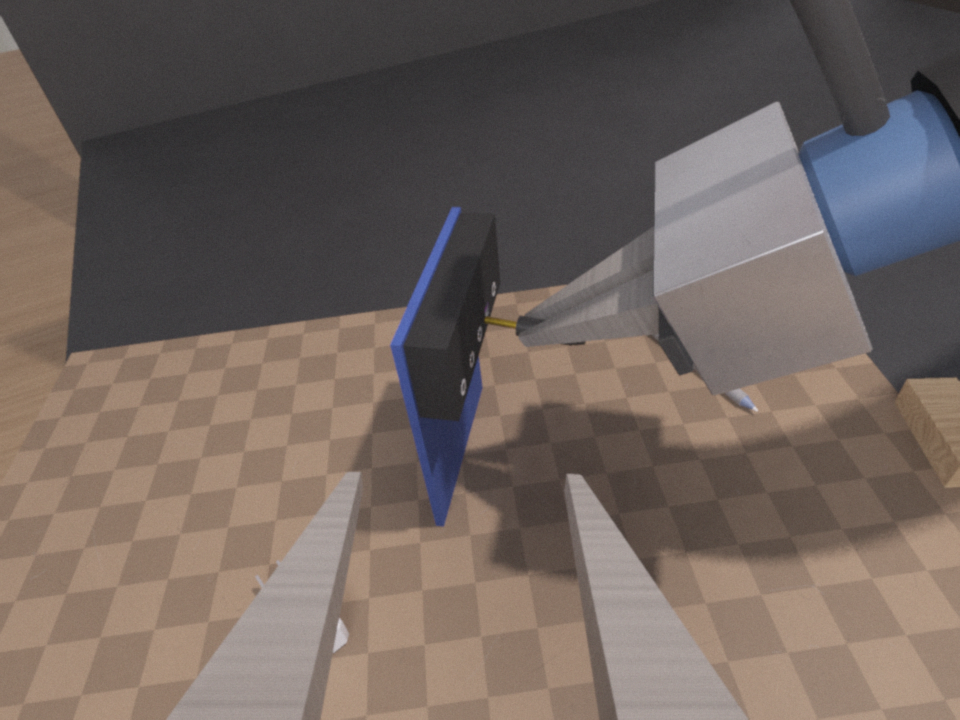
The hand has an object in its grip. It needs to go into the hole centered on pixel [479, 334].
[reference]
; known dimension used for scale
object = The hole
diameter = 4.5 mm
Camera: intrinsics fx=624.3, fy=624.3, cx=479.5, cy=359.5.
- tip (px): [484, 319]
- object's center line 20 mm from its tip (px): [522, 326]
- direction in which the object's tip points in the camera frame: [-0.94, -0.19, 0.29]
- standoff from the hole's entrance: 4 mm
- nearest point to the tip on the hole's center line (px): [486, 334]
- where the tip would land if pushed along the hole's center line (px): [477, 319]
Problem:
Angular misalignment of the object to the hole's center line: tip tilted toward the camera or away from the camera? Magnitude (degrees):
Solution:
away, 5°
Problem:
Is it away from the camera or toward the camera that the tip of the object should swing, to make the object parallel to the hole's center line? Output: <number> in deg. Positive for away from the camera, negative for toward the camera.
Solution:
-5
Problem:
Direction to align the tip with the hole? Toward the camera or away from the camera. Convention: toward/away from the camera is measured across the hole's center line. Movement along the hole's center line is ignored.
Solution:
away
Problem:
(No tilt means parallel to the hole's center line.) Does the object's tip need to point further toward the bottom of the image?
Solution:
Yes
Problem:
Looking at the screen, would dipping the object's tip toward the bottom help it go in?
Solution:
Yes
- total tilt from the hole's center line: 8°
